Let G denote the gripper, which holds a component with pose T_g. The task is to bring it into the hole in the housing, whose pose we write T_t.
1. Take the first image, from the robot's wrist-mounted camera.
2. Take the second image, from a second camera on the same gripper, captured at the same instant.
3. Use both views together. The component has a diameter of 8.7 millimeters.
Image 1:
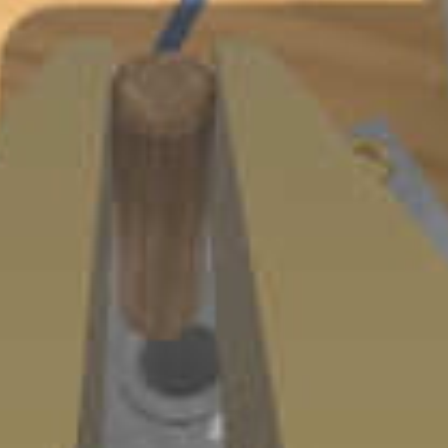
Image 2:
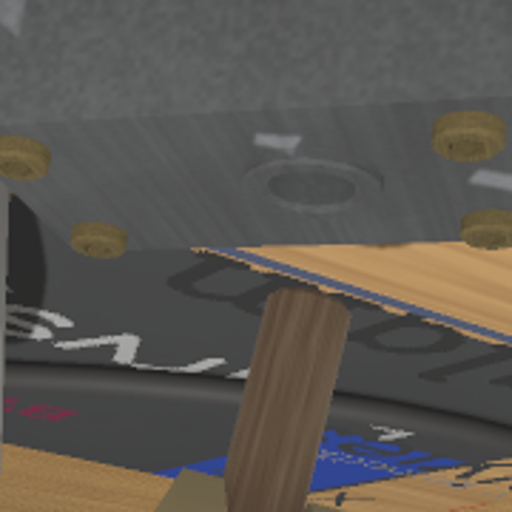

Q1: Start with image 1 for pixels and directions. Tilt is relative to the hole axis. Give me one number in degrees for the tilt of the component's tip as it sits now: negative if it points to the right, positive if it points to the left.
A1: +8°

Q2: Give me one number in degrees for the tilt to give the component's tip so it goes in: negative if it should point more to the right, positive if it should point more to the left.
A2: -8°

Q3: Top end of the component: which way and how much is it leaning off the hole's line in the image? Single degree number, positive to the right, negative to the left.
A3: 8°

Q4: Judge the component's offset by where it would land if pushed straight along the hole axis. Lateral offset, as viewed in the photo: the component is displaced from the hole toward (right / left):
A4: Left
